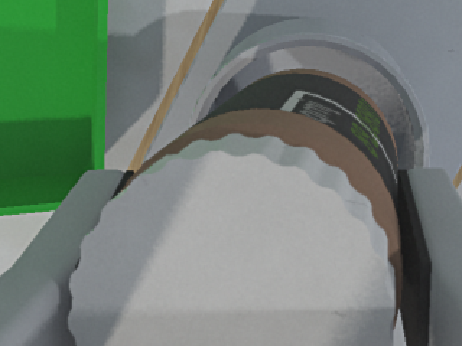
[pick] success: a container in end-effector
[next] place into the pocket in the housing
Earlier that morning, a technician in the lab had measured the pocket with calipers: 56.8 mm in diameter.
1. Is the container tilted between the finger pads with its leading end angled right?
yes
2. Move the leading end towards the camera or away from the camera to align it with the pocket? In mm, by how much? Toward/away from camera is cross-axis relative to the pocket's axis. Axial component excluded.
0.9 mm away
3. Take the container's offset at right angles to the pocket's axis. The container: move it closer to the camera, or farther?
Farther
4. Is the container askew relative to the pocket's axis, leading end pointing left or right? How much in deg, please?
6° right
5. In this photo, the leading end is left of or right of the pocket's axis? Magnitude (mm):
1.2 mm left
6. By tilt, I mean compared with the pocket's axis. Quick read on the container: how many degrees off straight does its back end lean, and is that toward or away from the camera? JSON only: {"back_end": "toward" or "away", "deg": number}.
{"back_end": "toward", "deg": 4}
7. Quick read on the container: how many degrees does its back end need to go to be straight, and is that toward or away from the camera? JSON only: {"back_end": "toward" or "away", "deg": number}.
{"back_end": "away", "deg": 4}
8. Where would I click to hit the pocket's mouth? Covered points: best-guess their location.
(308, 154)
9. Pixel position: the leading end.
(303, 161)
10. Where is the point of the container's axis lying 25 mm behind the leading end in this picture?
(290, 188)
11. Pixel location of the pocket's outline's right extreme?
(416, 156)
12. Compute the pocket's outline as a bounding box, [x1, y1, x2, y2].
[199, 47, 415, 258]
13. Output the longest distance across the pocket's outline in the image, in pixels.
217
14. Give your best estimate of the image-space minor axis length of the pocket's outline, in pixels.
210
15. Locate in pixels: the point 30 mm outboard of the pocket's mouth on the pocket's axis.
(307, 194)
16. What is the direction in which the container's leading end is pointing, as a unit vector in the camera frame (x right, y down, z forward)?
[0.07, -0.02, 1.00]
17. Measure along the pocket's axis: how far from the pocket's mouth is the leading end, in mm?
8.7 mm
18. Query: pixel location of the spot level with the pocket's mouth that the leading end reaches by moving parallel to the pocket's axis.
(303, 151)
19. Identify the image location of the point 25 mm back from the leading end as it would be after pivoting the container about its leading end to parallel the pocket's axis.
(302, 196)
